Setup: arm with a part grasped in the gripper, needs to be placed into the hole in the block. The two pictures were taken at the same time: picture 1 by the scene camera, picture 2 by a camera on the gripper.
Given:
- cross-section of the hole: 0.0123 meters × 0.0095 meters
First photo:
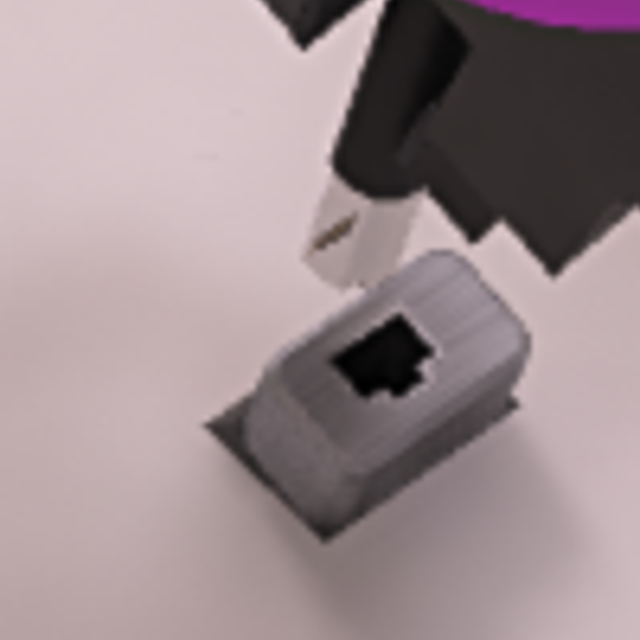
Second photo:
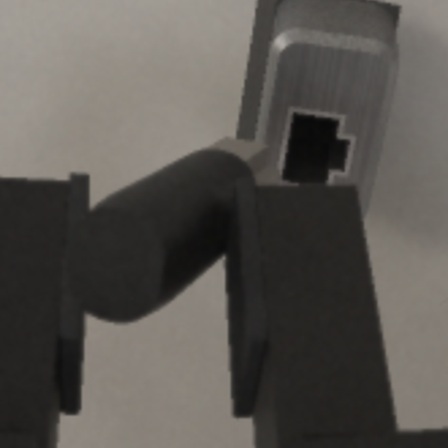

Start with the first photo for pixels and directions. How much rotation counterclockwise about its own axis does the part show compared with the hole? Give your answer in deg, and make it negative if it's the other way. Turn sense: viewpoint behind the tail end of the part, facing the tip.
+3
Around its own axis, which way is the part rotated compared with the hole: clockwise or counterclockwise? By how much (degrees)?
Counterclockwise, 3 degrees
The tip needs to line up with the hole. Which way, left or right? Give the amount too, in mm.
Right, 8.5 mm
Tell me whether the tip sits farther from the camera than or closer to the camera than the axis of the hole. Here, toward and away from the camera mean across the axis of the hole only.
Farther
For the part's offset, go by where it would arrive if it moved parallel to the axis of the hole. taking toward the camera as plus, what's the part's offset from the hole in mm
-4.1 mm
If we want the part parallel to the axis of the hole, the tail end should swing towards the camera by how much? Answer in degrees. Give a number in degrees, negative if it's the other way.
+21
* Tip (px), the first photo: (348, 262)
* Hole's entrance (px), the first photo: (382, 356)
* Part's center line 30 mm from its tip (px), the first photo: (415, 76)
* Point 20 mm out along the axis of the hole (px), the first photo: (415, 279)
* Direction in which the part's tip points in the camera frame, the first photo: [-0.27, 0.81, 0.53]
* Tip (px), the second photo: (242, 178)
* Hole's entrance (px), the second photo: (310, 150)
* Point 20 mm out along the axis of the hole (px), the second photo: (304, 218)
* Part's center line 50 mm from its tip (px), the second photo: (122, 260)
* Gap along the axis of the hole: 10.9 mm
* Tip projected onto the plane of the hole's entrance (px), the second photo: (249, 144)
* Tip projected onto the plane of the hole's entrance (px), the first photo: (331, 304)
